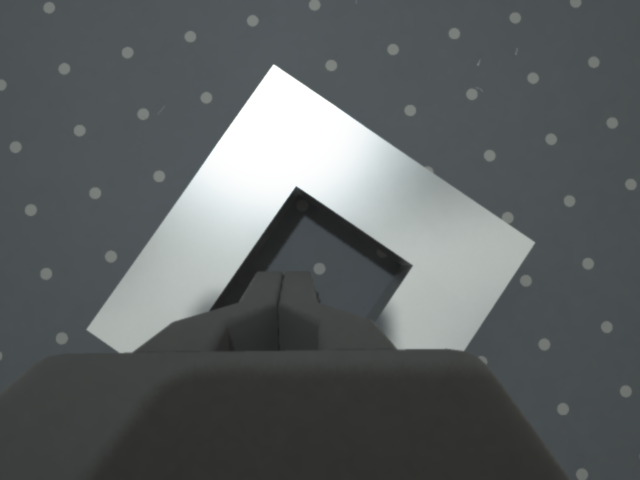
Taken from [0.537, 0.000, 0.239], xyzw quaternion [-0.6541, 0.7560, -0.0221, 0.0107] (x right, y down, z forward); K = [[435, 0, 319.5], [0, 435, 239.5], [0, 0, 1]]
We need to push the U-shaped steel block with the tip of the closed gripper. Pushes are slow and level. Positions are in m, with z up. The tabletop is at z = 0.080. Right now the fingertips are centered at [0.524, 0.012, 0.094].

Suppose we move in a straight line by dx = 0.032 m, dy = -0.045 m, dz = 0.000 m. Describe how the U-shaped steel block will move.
It slides along with almost no turn.
